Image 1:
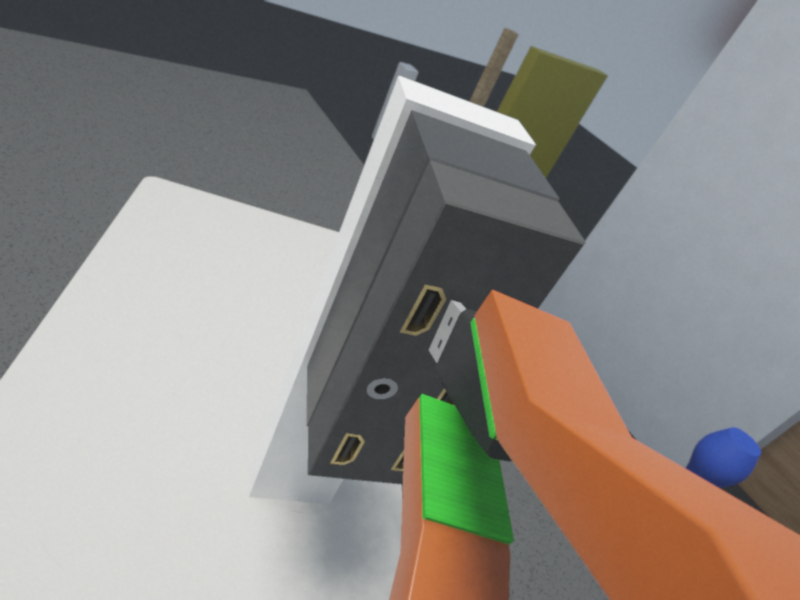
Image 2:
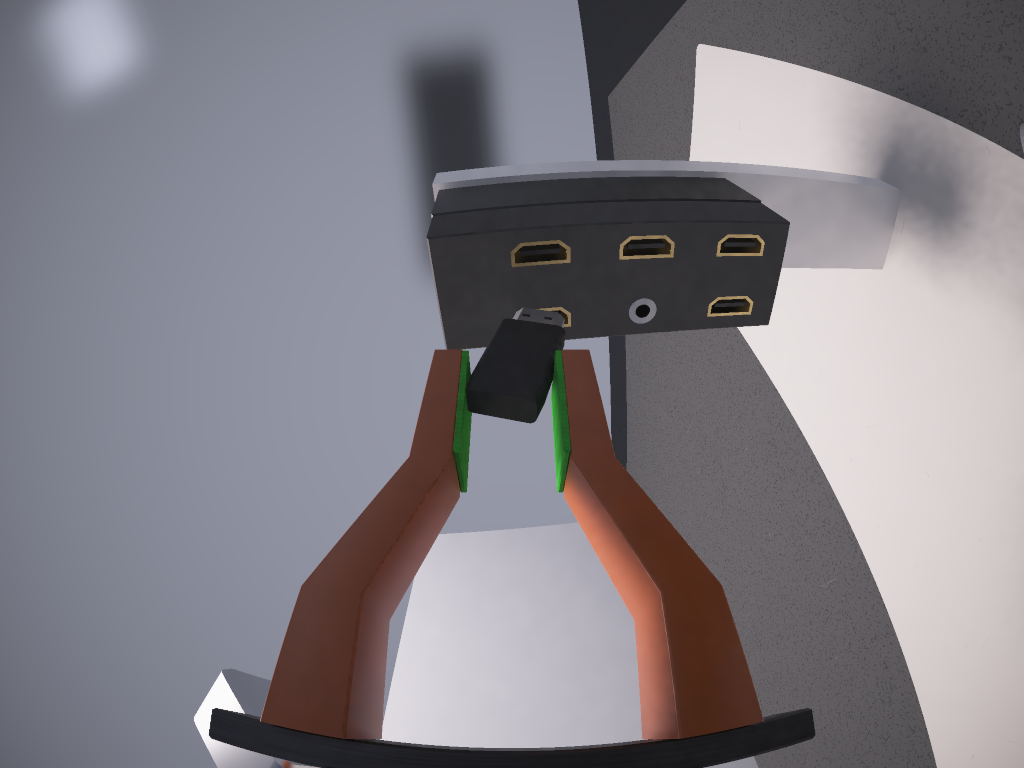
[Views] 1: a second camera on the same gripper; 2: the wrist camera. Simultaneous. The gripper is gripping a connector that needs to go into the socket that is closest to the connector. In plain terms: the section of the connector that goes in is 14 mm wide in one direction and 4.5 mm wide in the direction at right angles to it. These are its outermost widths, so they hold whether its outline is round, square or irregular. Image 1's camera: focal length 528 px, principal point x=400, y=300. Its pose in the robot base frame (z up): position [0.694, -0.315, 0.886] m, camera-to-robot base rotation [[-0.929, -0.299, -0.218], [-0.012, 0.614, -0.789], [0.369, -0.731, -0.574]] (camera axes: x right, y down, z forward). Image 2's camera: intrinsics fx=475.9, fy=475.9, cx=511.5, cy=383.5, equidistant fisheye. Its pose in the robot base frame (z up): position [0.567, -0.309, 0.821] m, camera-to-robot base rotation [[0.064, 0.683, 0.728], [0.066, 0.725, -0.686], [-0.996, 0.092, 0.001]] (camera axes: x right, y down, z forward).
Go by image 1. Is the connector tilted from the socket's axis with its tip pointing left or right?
Left

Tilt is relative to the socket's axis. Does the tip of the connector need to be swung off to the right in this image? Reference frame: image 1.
Yes.

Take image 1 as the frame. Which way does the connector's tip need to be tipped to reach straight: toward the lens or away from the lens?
Toward the lens, by 15°.

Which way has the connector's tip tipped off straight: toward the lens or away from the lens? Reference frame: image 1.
Away from the lens, by 15°.

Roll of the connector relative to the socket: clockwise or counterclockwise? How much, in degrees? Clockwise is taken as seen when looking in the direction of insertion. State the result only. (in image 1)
4° clockwise

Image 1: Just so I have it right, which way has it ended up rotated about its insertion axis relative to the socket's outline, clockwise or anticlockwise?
Clockwise

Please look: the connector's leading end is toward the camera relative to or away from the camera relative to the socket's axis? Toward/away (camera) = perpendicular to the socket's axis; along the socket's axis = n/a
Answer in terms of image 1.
Away

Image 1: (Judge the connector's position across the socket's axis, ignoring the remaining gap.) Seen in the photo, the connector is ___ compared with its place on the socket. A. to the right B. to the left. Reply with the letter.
A

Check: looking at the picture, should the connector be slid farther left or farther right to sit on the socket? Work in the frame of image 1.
Farther left

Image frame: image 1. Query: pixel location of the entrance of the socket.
x=424, y=312

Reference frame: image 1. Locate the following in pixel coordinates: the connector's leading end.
x=447, y=327

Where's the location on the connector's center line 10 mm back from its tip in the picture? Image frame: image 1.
x=461, y=346

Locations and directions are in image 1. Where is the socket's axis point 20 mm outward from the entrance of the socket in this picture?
x=438, y=371

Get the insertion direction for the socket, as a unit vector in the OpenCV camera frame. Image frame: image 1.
[-0.12, -0.65, 0.75]

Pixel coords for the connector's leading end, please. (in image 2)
x=540, y=316

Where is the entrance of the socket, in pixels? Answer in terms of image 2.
x=543, y=318

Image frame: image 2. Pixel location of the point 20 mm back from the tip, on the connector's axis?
x=522, y=355

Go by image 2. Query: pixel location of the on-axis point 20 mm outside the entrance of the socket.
x=552, y=356

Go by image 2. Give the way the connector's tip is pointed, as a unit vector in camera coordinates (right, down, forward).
[0.27, -0.61, 0.75]

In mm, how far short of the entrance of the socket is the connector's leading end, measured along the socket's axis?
6 mm

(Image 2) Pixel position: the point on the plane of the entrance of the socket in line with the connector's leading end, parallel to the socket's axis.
x=538, y=306

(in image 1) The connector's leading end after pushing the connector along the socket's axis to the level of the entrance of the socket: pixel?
x=442, y=311
